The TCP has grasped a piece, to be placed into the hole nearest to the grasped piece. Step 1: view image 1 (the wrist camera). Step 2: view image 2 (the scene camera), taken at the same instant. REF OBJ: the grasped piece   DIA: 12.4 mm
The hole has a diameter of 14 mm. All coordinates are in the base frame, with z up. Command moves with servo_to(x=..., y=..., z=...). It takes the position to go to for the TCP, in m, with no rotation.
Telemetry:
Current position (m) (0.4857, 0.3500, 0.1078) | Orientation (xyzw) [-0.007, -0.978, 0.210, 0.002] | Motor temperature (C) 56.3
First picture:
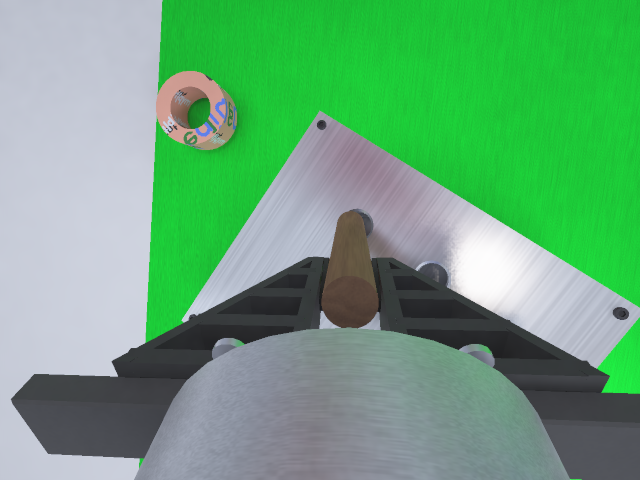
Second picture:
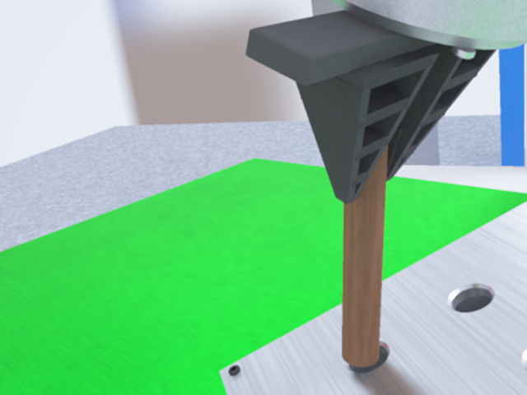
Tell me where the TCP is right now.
(0.4857, 0.3500, 0.1078)
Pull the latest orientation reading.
[-0.007, -0.978, 0.210, 0.002]
